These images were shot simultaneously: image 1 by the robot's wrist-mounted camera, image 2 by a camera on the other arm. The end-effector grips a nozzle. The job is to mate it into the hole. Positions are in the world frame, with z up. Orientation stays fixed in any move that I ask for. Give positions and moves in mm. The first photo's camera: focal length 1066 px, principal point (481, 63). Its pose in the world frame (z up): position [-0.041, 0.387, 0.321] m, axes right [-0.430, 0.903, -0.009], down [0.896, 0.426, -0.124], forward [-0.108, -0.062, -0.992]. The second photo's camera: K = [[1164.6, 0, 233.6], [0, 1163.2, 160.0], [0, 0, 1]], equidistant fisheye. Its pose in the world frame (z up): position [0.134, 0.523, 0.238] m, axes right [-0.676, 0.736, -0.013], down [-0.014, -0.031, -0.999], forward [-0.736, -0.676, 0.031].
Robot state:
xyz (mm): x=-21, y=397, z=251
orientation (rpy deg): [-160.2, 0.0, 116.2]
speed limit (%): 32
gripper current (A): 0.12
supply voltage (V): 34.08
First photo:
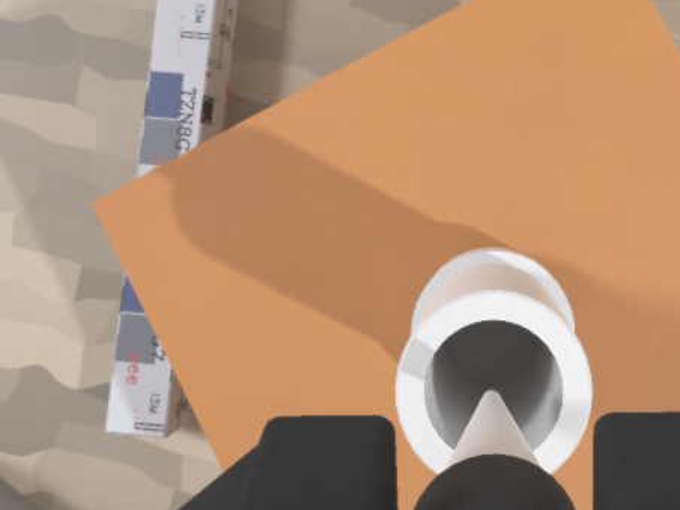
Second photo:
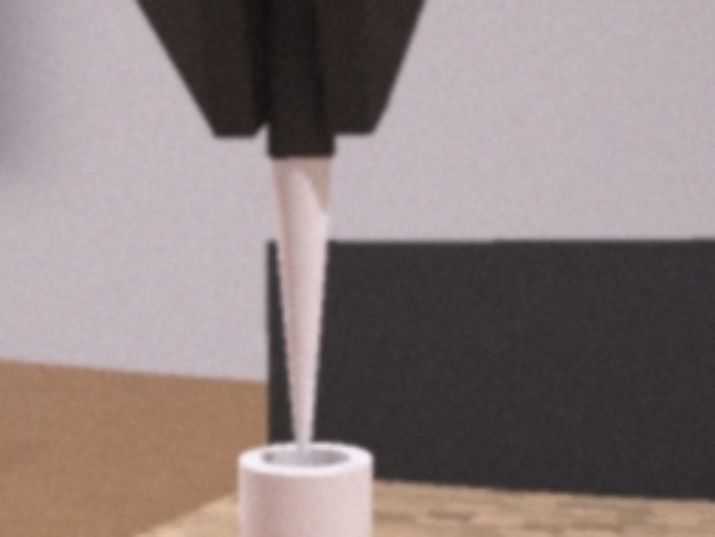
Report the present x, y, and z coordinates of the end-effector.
x=-21, y=397, z=251
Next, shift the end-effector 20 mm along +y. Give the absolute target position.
x=-21, y=417, z=251
